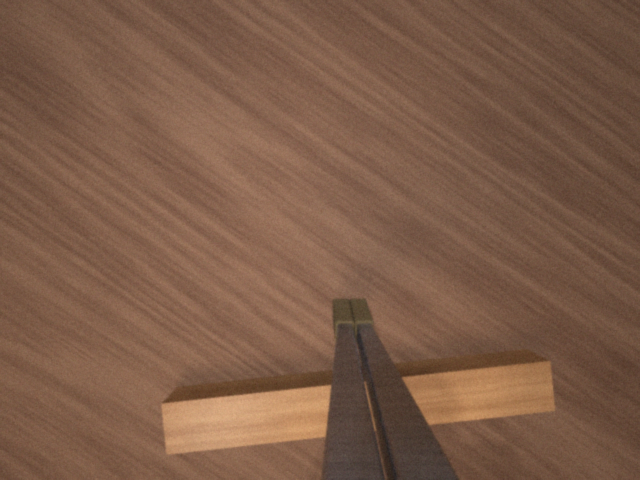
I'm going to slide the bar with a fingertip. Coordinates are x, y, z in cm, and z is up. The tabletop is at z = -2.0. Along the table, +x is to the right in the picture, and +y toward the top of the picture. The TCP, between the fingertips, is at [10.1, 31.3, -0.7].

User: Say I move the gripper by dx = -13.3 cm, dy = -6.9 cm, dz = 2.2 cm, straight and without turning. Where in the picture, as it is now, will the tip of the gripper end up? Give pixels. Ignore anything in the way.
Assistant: [73, 465]

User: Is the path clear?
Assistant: Yes.
